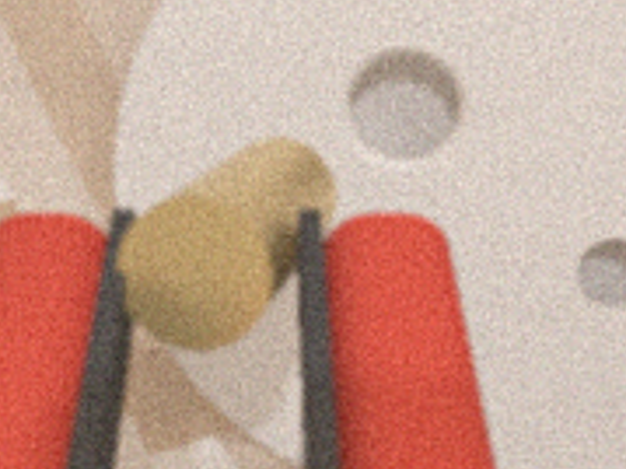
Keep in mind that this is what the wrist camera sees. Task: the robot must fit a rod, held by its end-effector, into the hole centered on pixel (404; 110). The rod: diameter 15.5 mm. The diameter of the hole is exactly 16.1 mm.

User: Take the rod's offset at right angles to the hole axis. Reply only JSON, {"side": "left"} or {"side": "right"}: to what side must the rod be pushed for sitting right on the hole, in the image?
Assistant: {"side": "right"}
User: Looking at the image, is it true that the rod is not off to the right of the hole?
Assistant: Yes
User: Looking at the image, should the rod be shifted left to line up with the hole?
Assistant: No
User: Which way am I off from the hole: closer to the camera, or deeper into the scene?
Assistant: Deeper into the scene.
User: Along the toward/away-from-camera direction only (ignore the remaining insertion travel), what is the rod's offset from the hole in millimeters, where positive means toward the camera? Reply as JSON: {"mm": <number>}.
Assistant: {"mm": -7.2}
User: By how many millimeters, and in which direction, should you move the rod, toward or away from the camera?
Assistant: 7.2 mm toward the camera
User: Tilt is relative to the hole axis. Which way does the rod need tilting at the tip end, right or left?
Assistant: Left
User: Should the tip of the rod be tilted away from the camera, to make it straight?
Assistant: No
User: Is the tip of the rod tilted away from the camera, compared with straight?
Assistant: Yes
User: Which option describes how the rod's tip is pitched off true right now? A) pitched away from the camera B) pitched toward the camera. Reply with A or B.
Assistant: A
